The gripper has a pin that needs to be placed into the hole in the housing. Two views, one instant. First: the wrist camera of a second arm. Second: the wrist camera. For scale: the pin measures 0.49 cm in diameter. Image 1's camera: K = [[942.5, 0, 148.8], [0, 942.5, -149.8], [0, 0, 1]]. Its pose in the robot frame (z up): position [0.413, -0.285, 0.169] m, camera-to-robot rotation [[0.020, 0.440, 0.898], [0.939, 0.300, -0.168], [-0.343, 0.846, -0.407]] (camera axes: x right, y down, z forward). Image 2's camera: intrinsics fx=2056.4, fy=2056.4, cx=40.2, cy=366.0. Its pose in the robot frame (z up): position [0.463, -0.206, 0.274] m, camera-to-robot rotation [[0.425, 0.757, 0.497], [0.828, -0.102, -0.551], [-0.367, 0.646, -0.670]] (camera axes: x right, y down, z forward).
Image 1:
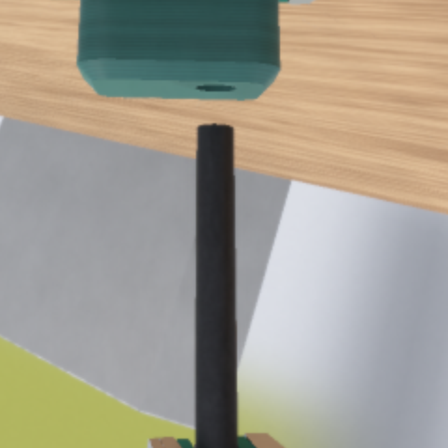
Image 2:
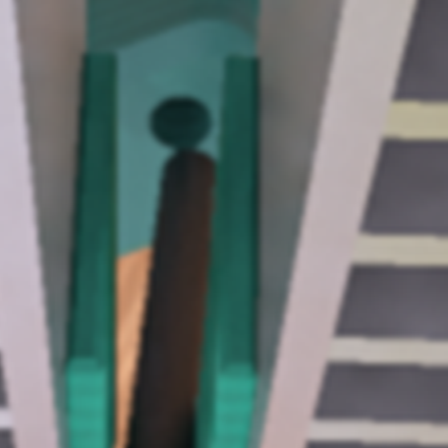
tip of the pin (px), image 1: (215, 128)
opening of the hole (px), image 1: (215, 88)
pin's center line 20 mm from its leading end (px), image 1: (215, 296)
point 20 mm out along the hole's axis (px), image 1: (215, 254)
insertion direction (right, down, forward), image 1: [0.03, -0.92, 0.39]
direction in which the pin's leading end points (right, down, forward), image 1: [0.03, -0.87, 0.49]
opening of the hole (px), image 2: (180, 123)
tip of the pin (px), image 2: (190, 174)
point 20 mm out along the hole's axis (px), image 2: (177, 262)
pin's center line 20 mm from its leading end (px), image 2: (176, 298)
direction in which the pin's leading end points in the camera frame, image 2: [0.11, -0.53, 0.84]
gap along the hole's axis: 5 mm
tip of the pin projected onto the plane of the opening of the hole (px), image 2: (191, 144)
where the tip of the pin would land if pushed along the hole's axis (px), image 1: (215, 91)
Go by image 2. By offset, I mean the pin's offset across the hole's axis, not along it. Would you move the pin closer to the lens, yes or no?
Yes
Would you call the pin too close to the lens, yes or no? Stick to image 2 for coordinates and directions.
No
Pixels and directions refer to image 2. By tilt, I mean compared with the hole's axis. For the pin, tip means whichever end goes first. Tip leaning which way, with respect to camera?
Away from the camera.
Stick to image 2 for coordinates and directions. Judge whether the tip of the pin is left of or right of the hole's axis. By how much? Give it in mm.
1 mm right
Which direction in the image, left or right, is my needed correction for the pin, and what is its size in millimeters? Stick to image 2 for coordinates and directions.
Left, 1 mm
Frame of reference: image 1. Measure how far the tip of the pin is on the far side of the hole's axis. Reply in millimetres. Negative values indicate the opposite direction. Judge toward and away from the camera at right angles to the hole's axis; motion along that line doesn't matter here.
2
